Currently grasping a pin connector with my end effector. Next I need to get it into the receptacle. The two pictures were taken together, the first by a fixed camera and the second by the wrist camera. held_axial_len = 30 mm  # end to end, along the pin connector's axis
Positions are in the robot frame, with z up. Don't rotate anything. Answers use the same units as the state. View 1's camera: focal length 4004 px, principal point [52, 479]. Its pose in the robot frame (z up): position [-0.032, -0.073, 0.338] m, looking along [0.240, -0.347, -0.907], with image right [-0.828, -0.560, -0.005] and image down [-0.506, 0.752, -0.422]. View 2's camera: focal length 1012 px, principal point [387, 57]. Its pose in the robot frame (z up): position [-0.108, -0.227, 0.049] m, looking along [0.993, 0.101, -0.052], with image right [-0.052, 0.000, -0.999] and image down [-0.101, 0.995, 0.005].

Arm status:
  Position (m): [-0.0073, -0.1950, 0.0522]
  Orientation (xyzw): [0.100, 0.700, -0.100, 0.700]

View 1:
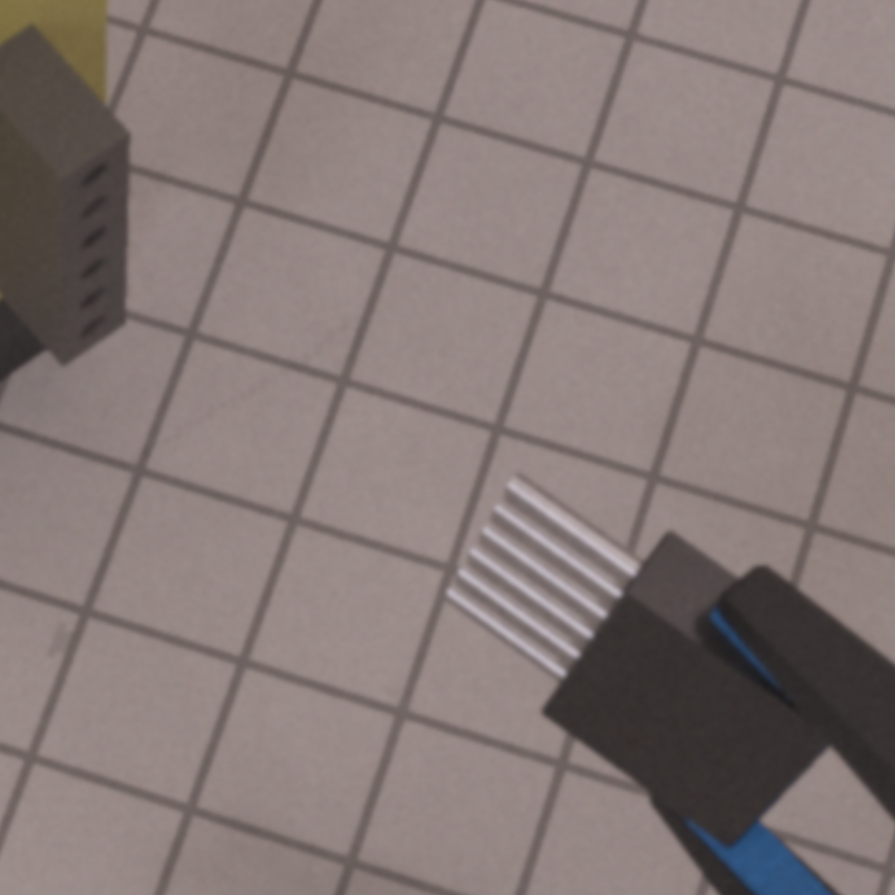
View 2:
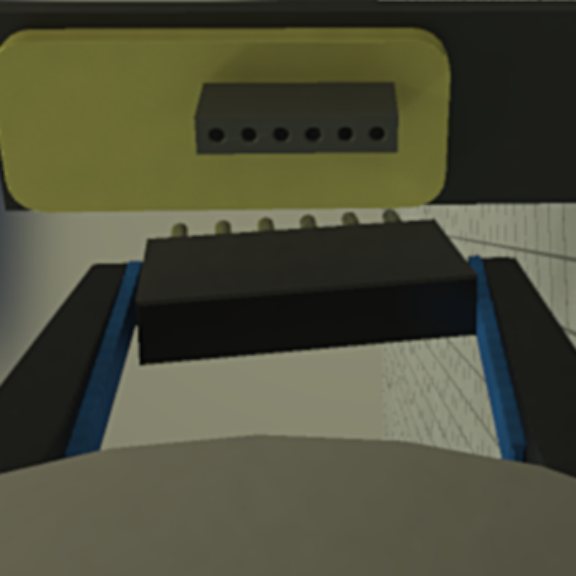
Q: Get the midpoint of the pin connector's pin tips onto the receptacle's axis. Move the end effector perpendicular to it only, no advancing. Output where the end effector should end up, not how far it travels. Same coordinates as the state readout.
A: [-0.0046, -0.1870, 0.0523]
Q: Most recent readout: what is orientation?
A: [0.100, 0.700, -0.100, 0.700]
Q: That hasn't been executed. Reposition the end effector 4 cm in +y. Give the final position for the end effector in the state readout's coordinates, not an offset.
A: [-0.0073, -0.1550, 0.0522]
